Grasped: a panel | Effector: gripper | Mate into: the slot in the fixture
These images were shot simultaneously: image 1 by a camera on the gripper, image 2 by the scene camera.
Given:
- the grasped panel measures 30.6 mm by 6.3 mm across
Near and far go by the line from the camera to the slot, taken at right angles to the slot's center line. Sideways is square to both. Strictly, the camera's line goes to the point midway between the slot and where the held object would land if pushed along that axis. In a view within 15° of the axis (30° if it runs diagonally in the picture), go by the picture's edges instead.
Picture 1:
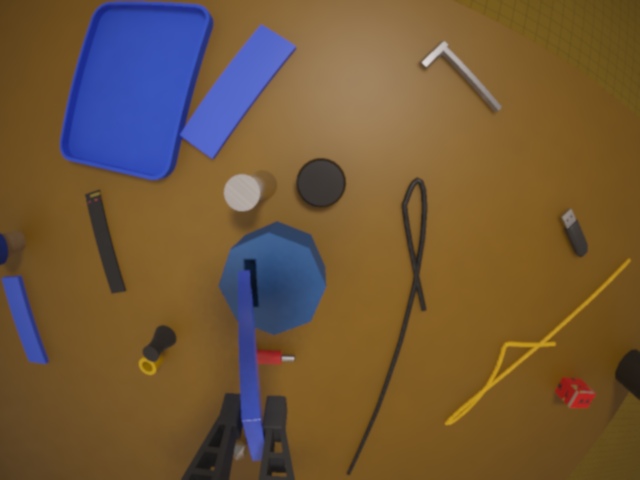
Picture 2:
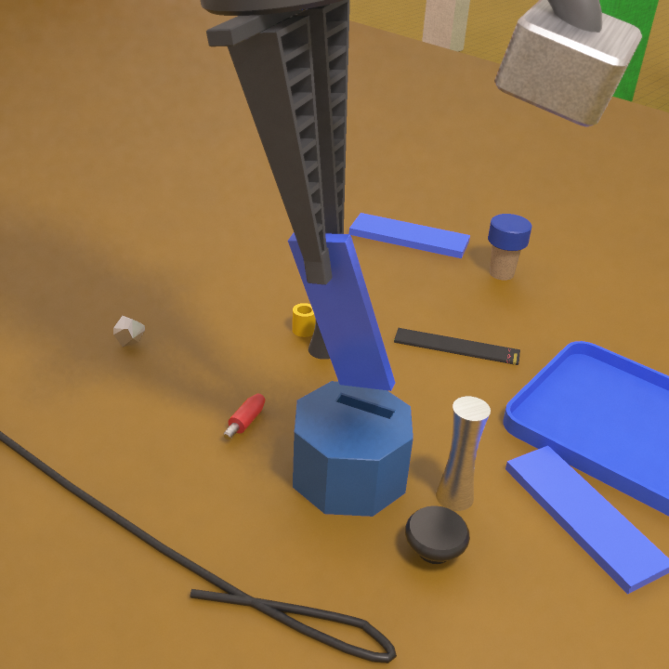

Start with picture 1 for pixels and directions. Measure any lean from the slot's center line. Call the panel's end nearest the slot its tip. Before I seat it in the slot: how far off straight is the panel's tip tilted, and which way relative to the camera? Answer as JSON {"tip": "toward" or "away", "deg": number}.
{"tip": "toward", "deg": 7}
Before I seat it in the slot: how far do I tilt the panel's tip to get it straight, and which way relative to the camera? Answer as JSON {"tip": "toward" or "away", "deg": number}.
{"tip": "away", "deg": 7}
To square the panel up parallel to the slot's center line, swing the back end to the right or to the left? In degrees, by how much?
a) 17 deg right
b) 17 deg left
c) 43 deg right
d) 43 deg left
b
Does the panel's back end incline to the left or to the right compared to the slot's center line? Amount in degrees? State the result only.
17 deg right
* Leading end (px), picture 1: (246, 292)
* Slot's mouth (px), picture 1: (251, 284)
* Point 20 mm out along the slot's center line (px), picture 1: (244, 296)
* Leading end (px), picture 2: (367, 384)
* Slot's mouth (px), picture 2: (365, 405)
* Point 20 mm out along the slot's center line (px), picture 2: (367, 377)
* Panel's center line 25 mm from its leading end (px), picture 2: (356, 350)
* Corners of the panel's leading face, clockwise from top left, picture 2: (344, 376), (395, 382), (391, 391), (339, 385)
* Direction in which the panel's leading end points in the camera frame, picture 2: [0.26, 0.74, 0.62]
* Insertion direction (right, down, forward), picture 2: [-0.05, 0.81, 0.58]
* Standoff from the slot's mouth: 15 mm
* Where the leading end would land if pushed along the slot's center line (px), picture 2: (365, 405)
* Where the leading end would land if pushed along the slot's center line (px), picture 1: (251, 284)
